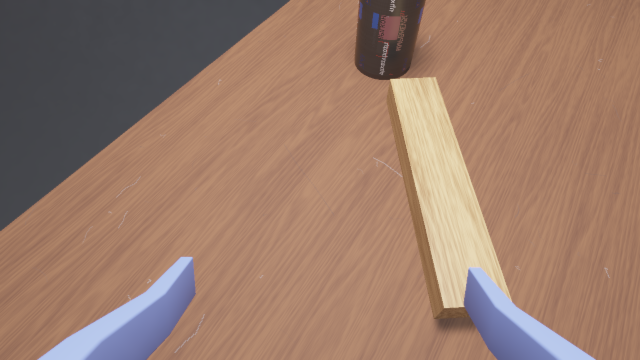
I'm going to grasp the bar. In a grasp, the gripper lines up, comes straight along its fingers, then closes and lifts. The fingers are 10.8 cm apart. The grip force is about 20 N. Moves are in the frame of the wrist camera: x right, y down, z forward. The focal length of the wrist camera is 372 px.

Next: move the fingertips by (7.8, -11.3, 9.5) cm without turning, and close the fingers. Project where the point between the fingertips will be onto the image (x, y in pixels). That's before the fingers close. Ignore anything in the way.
(444, 68)

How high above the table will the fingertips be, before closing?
6.7 cm

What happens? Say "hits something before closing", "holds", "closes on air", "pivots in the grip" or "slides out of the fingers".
closes on air

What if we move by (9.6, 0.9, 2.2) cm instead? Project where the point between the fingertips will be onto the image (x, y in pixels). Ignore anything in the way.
(538, 287)

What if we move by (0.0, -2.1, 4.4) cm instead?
(326, 217)

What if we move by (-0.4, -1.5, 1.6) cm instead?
(318, 237)

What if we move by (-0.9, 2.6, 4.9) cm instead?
(309, 305)

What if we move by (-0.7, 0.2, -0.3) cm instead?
(309, 289)

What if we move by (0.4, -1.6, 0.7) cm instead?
(338, 237)

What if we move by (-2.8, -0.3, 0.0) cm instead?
(257, 274)
